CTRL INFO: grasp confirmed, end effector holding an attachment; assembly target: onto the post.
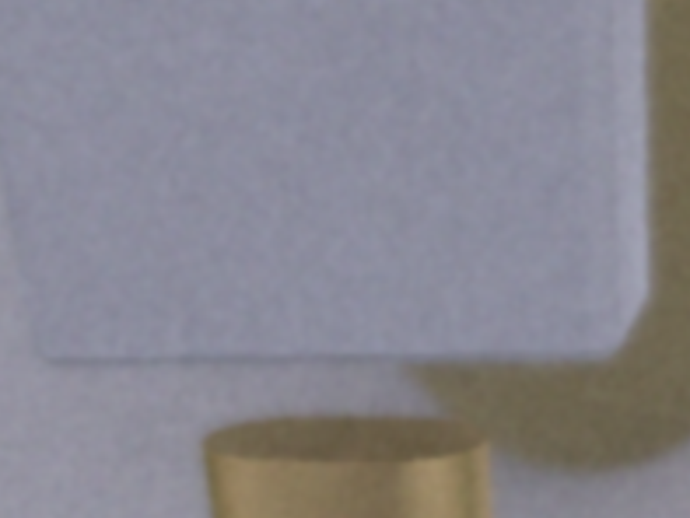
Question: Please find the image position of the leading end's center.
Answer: (368, 331)

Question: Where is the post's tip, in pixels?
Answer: (345, 437)

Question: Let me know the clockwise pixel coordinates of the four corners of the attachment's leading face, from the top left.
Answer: (24, 369), (174, 306), (649, 299), (619, 362)

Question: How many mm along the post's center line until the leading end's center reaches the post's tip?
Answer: 2.3 mm

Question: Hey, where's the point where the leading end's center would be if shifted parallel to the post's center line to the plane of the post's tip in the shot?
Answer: (375, 410)

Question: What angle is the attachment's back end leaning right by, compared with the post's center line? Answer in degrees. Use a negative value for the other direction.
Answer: 0

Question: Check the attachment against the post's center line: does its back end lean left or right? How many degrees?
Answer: 0 deg

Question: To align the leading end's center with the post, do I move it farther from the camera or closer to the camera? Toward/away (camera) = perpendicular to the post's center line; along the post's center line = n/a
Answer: closer

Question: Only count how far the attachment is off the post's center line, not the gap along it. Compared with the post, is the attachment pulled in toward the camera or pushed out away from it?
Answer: Pushed out

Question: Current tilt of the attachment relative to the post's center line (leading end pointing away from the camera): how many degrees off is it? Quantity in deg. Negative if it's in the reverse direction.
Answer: -3
